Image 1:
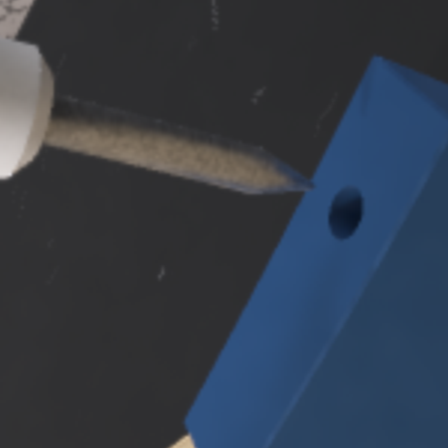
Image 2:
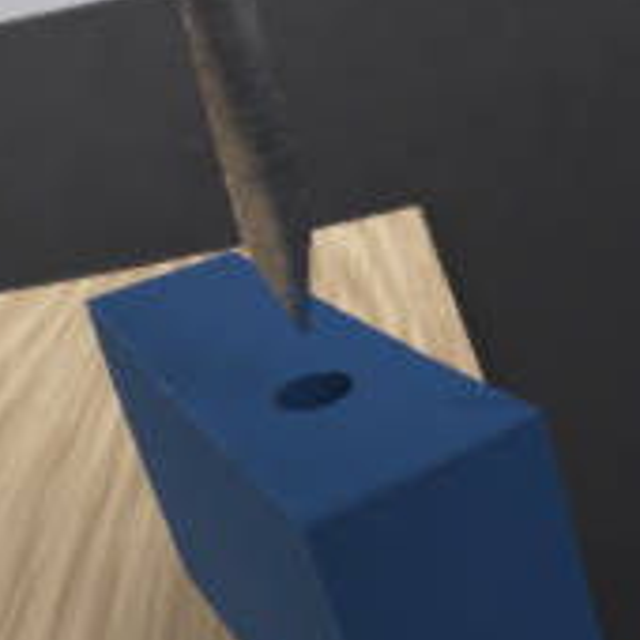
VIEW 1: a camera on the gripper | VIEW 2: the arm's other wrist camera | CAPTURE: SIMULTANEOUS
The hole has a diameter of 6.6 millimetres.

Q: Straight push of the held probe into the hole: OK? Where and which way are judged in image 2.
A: No. Move the held probe 0.7 mm to the left and 1.8 mm further from the camera. Then guide it straight in.
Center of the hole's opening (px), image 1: (345,212)
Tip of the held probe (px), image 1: (313,186)
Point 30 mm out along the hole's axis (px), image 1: (113,153)
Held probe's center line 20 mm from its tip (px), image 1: (156,145)
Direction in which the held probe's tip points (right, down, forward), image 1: [0.92, 0.14, 0.36]
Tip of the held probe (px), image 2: (305,331)
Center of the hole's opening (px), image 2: (314,390)
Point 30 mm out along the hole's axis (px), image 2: (211,20)
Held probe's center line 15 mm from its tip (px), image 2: (252,143)
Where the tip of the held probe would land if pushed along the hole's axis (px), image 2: (325,397)
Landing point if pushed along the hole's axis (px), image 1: (352,198)
